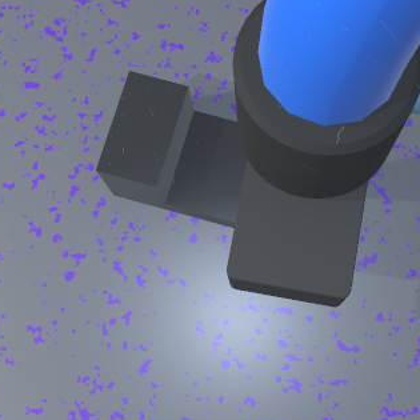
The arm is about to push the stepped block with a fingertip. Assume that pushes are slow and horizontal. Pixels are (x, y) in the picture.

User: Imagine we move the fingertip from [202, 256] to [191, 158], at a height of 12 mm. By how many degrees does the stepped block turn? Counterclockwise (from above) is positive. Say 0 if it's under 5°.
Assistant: 22
